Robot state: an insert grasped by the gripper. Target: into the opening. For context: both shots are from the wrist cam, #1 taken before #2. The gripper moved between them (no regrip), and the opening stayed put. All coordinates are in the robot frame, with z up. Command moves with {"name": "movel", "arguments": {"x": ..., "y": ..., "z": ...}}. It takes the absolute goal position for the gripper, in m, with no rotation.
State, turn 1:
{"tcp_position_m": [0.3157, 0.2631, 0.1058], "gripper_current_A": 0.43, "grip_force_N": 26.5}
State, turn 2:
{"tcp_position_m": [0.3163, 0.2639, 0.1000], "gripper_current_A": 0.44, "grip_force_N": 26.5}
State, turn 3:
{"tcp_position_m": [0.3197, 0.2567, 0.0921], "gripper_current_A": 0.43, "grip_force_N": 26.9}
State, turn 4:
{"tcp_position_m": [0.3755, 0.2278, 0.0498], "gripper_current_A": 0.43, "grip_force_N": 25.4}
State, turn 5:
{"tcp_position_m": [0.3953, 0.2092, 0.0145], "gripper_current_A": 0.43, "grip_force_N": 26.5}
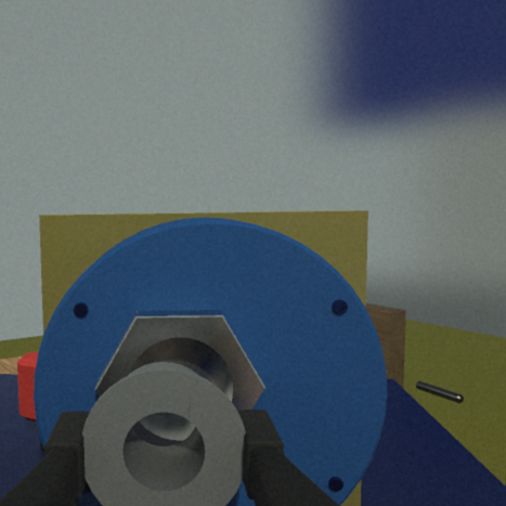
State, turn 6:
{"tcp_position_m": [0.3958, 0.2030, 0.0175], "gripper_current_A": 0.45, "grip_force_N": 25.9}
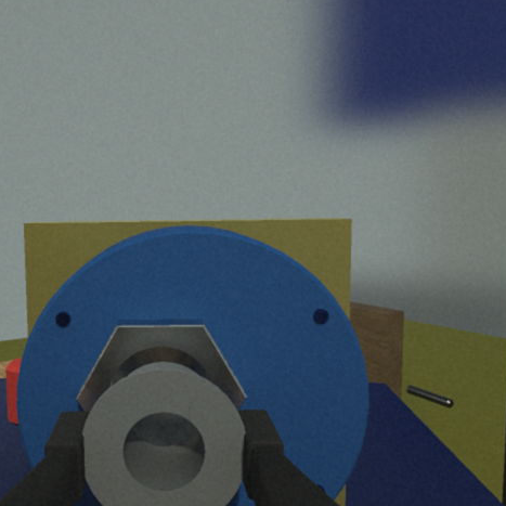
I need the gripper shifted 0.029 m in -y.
{"name": "movel", "arguments": {"x": 0.3958, "y": 0.1740, "z": 0.0175}}
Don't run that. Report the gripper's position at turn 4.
[0.3755, 0.2278, 0.0498]
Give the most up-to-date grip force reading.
25.9 N
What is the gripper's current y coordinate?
0.2030
